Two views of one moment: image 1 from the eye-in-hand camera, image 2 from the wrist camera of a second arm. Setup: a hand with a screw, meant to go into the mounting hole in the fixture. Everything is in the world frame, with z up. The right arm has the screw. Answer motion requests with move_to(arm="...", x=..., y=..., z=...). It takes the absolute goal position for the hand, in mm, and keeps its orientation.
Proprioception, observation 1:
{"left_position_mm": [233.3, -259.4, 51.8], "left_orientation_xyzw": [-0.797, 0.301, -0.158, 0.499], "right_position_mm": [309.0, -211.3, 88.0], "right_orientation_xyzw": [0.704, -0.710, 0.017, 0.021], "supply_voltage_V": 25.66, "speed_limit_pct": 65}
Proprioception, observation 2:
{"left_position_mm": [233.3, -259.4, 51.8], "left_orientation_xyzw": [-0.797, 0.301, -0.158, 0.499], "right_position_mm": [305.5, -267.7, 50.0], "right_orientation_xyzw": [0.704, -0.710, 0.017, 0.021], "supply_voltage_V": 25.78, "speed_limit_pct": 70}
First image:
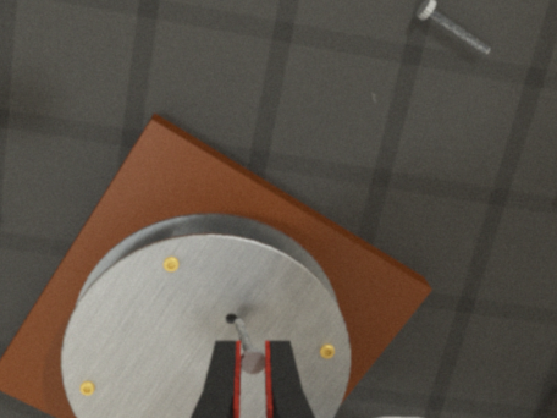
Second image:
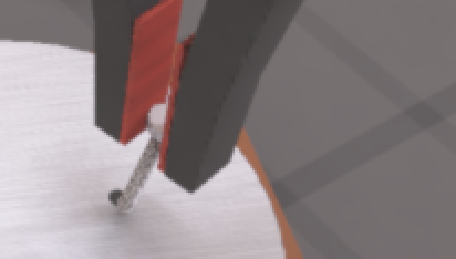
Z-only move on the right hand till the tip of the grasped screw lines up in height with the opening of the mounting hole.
move_to(arm="right", x=305.5, y=-267.7, z=49.4)
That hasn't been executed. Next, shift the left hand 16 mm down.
move_to(arm="left", x=233.3, y=-259.4, z=35.8)
